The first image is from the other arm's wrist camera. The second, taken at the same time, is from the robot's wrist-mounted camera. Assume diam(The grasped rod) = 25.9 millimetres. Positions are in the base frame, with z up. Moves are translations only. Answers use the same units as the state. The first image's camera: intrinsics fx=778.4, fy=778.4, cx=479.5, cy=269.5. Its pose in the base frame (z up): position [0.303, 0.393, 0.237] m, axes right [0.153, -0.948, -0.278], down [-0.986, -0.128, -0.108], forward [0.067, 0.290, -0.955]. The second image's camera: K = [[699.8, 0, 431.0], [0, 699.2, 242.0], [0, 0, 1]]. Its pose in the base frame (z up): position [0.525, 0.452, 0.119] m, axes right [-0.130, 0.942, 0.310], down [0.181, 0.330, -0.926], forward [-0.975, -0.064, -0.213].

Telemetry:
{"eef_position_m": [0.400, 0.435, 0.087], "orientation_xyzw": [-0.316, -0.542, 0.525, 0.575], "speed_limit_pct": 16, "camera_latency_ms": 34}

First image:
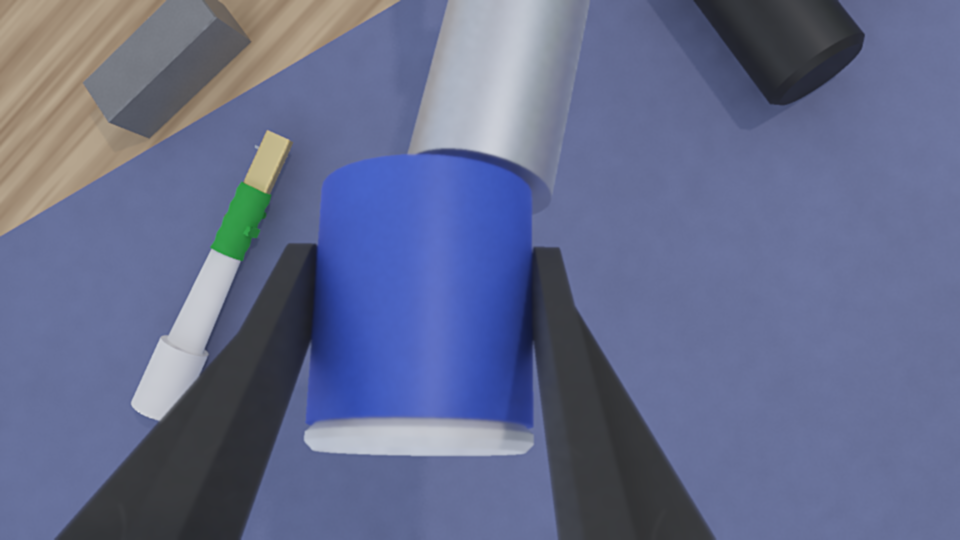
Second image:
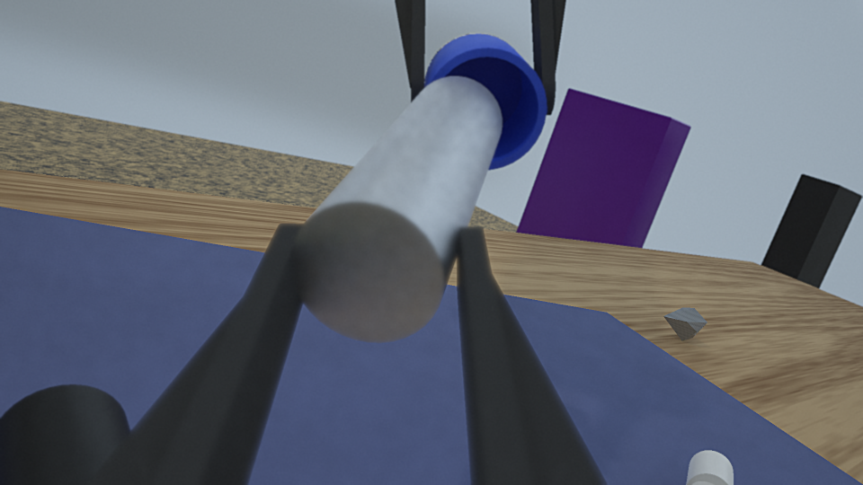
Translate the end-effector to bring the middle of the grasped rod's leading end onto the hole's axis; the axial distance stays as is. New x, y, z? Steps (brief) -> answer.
Now at [0.400, 0.435, 0.087]
Move by [-0.001, 0.007, 0.005]
x: 0.400 - 0.001 = 0.399
y: 0.435 + 0.007 = 0.442
z: 0.087 + 0.005 = 0.092
Answer: [0.399, 0.442, 0.092]
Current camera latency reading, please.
34 ms
